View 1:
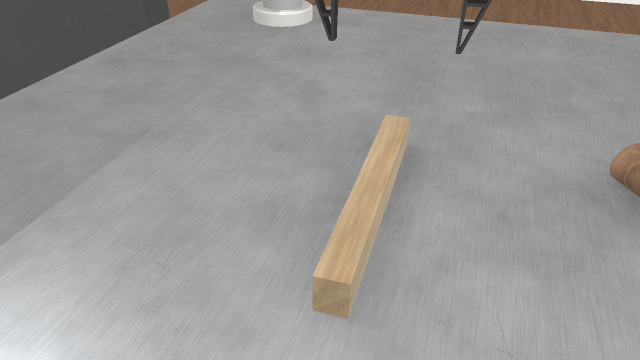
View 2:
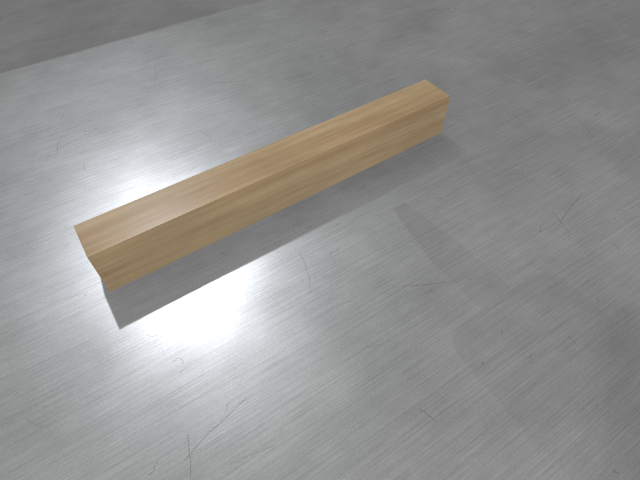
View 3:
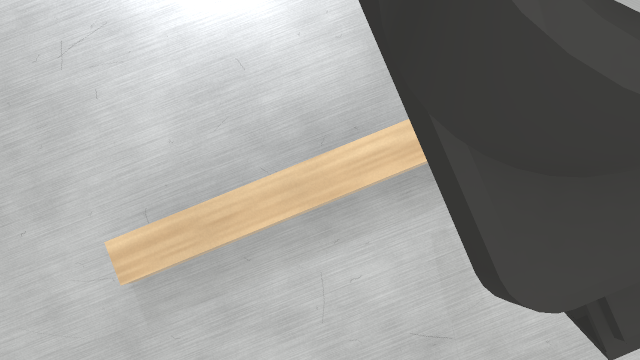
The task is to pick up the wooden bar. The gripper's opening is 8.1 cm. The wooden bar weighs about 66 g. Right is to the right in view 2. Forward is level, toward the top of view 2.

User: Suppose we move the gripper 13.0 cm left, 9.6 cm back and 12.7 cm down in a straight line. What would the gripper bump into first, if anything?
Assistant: The table
